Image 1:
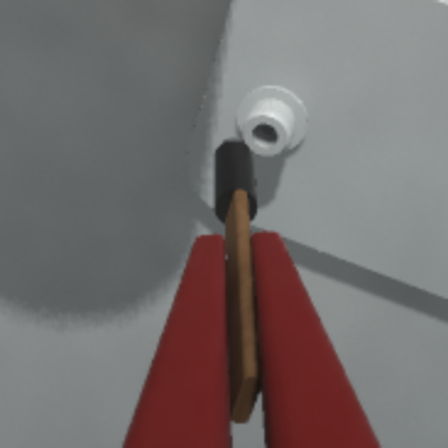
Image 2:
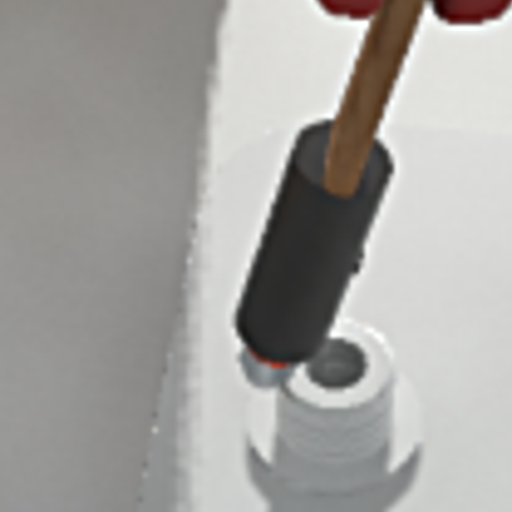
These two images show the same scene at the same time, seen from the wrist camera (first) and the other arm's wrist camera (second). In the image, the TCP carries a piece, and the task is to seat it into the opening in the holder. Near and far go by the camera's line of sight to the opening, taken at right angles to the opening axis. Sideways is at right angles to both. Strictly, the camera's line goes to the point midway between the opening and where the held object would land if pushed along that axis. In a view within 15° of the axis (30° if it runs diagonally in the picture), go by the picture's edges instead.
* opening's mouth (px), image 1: x=264, y=135
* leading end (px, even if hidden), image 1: x=232, y=143
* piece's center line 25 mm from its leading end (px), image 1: x=237, y=226
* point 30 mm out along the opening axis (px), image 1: x=220, y=234
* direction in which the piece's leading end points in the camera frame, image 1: [-0.01, -0.38, 0.92]
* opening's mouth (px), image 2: x=335, y=364
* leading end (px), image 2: x=262, y=375
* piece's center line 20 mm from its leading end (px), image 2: x=341, y=162
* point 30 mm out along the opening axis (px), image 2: x=340, y=29
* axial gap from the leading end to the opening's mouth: 1.5 mm
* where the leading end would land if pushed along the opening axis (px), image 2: x=263, y=388
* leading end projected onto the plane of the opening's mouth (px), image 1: x=234, y=139

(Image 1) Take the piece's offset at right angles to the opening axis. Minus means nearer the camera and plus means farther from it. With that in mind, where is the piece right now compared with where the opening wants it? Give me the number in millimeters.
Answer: +3.2 mm

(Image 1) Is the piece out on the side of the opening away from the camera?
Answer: Yes

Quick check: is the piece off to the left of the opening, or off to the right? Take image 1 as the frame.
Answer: It's off to the left.

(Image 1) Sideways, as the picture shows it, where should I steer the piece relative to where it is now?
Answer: Further right

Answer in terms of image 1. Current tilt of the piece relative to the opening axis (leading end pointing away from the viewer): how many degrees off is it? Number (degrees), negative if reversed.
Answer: 6

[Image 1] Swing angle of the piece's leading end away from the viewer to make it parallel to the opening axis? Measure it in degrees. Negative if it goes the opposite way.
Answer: -6

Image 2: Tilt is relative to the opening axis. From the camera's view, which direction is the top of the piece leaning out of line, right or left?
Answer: Right

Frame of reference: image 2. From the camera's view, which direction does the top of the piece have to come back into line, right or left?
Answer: Left
